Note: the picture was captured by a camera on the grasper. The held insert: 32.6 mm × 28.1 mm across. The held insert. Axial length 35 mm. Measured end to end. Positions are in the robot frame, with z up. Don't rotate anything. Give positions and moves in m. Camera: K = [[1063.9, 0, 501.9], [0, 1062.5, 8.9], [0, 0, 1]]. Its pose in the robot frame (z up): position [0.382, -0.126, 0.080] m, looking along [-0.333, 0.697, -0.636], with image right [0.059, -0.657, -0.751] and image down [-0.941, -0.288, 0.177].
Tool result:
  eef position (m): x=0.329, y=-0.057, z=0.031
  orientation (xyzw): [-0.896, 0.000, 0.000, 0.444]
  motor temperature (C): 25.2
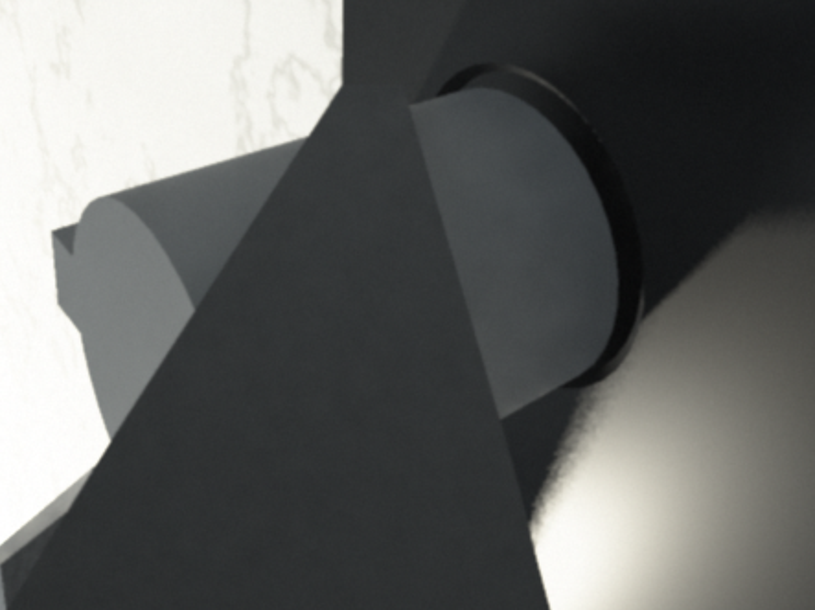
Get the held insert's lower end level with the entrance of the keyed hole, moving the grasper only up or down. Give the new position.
x=0.329, y=-0.057, z=0.029
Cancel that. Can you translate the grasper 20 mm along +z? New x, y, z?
x=0.329, y=-0.057, z=0.051
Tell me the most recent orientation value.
[-0.896, 0.000, 0.000, 0.444]
